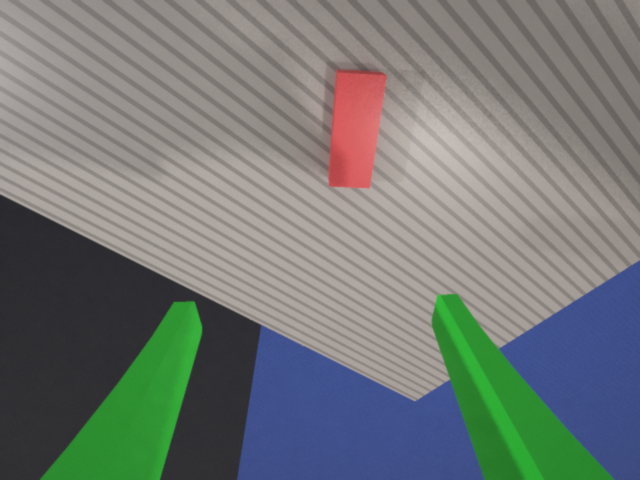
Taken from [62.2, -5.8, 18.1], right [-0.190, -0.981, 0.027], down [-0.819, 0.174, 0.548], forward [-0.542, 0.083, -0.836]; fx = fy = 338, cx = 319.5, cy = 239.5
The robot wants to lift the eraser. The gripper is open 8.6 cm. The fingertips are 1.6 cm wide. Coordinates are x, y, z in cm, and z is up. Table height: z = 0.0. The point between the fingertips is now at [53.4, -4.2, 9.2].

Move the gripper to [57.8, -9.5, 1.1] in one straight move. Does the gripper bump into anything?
No.

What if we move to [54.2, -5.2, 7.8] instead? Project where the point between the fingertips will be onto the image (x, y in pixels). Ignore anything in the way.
[335, 267]

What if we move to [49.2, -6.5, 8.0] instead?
[382, 349]

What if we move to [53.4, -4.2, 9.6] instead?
[317, 320]

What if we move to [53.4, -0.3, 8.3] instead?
[218, 310]

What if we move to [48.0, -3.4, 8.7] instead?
[321, 389]

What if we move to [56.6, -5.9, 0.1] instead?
[332, 140]

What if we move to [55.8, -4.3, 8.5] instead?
[303, 247]

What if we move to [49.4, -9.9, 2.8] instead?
[425, 265]
